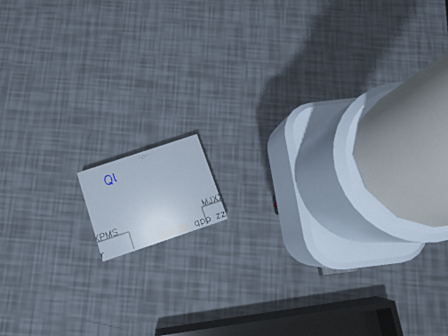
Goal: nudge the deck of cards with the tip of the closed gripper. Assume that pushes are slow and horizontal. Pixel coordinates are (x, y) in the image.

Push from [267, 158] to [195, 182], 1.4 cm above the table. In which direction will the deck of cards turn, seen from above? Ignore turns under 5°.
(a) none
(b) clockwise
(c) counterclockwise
a
